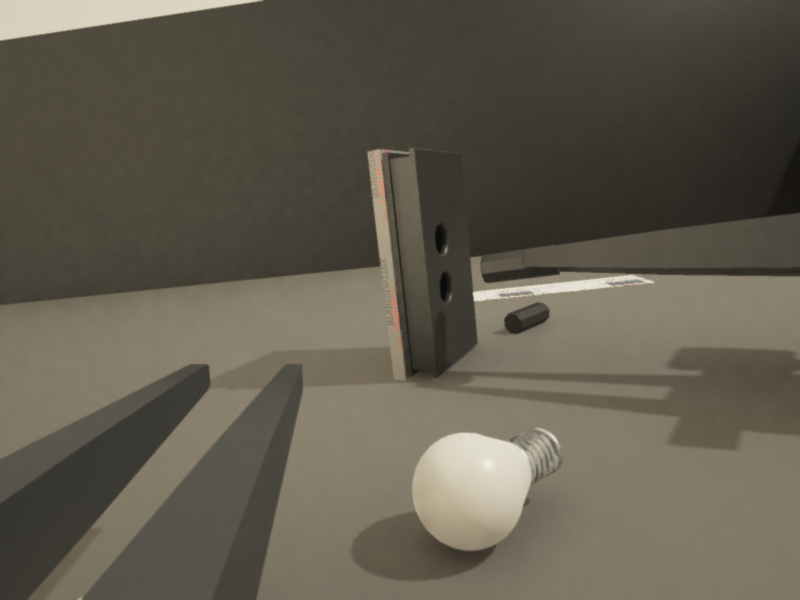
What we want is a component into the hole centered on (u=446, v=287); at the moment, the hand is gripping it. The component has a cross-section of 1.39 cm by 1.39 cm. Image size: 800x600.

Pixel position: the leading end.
[484, 269]

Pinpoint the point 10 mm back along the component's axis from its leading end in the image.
[503, 267]

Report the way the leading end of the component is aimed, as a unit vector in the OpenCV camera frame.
[-0.89, 0.10, 0.45]

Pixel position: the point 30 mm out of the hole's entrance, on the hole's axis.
[500, 285]

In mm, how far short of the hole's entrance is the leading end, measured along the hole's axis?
24.3 mm

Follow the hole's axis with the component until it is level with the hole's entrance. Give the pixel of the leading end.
[440, 271]

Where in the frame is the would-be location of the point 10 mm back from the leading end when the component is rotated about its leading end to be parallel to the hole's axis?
[503, 268]

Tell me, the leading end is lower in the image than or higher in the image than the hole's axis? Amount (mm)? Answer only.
Higher, 8.7 mm

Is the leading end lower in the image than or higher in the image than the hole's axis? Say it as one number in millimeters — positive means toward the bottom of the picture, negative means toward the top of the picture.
-8.7

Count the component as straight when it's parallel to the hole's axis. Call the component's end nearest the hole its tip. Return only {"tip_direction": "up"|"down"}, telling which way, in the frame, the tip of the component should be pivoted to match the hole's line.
{"tip_direction": "up"}

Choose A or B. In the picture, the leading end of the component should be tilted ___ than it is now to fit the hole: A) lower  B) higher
B

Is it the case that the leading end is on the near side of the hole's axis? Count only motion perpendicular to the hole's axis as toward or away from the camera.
Yes

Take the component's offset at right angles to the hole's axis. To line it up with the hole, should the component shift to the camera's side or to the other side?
the other side
